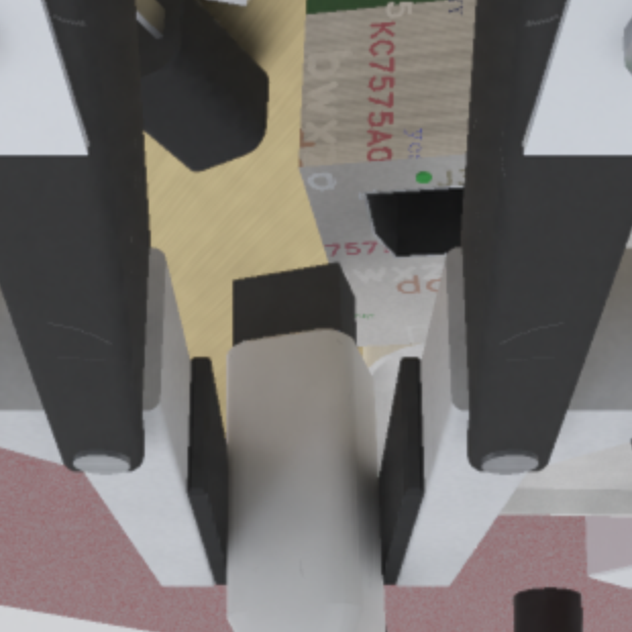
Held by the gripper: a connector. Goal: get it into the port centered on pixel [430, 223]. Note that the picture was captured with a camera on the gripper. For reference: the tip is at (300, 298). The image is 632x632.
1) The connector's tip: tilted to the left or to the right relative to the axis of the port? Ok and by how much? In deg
Left, 3.6 degrees

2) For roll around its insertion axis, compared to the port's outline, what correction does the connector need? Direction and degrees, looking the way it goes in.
Clockwise 5.2°

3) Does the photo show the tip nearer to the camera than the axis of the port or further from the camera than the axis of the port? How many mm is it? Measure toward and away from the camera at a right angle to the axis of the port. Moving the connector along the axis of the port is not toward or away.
Further, 5 mm

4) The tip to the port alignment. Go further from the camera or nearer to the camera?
Nearer

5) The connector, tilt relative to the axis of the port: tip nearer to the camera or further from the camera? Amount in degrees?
Further, 1.3 degrees

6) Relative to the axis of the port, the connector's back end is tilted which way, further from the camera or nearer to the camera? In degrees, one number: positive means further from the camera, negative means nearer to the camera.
-1.3

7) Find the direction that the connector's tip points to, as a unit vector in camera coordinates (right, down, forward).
[-0.02, -0.95, 0.30]

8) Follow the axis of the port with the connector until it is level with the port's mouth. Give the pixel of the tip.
(303, 240)

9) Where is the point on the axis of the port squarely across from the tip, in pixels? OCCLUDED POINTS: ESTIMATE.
(429, 282)

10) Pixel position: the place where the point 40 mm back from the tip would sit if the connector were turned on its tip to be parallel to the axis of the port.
(287, 587)
